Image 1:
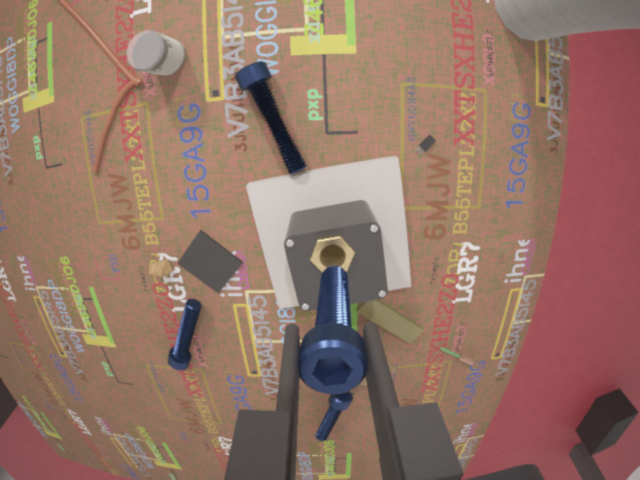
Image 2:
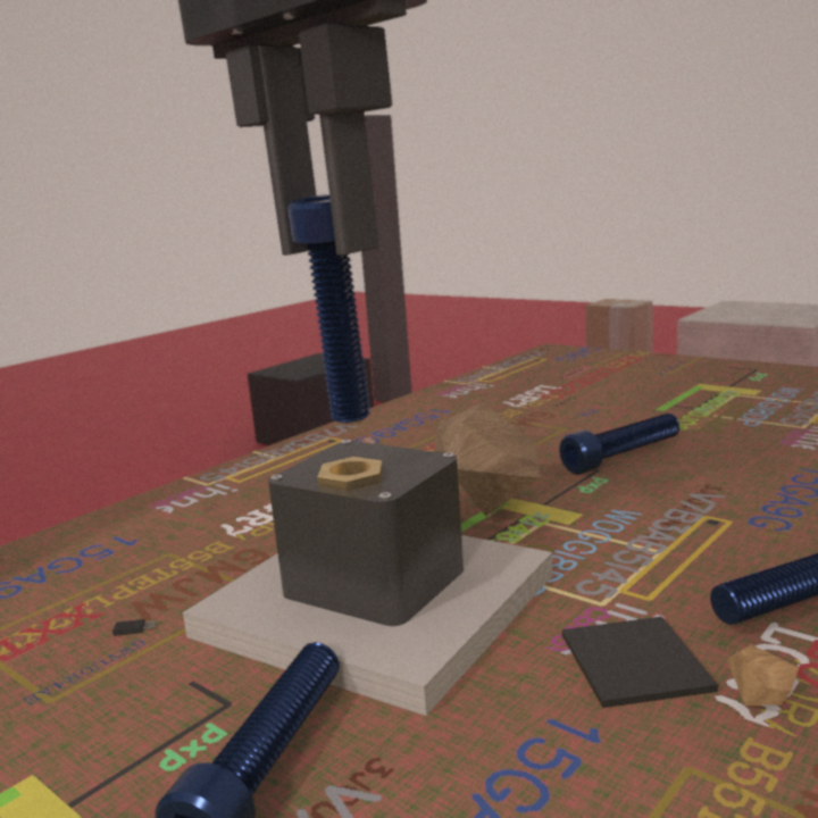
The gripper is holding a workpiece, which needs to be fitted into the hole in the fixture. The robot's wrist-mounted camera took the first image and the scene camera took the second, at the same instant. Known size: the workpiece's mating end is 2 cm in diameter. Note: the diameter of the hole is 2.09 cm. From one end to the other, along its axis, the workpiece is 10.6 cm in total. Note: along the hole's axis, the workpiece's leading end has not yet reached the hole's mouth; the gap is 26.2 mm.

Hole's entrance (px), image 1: (332, 256)
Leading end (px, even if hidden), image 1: (334, 277)
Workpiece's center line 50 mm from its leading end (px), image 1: (333, 311)
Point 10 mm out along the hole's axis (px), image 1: (333, 262)
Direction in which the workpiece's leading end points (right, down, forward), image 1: [0.05, -0.28, 0.96]
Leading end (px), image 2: (351, 415)
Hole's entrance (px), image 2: (350, 468)
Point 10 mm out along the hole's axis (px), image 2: (348, 449)
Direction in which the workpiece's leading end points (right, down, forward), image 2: [0.10, 0.92, 0.37]
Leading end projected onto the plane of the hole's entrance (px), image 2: (355, 465)
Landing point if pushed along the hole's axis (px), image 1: (332, 261)
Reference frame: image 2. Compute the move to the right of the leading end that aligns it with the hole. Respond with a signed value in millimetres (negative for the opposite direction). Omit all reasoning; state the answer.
-3.0
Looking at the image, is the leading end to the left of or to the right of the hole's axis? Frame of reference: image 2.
Right
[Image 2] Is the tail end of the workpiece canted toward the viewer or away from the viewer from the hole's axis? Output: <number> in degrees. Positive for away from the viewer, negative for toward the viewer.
-6
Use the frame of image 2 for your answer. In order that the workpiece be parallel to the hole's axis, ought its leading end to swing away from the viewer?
No
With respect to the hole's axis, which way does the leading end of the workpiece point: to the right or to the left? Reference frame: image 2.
Right
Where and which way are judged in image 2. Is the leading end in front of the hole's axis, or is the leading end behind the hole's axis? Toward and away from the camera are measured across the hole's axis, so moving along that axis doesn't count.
Behind
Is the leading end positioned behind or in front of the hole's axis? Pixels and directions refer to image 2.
Behind
